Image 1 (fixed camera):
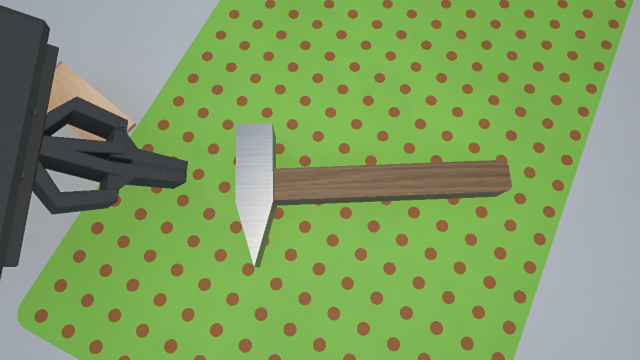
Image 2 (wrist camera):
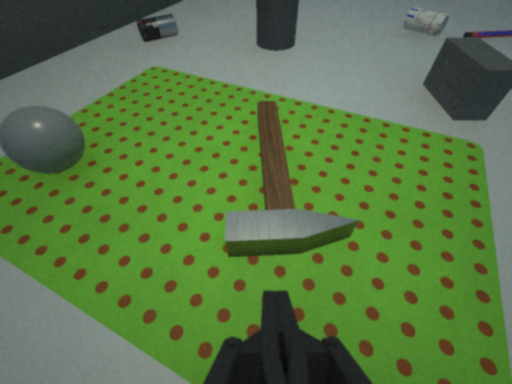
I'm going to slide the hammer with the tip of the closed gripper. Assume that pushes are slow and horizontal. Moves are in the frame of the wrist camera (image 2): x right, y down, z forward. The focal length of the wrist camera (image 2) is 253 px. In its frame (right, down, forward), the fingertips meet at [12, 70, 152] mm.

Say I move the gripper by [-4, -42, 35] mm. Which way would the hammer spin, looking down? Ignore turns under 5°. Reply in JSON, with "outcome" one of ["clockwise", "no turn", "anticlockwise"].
{"outcome": "clockwise"}

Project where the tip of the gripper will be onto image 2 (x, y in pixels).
[266, 229]

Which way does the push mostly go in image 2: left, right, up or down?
up

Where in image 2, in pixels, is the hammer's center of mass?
[277, 222]
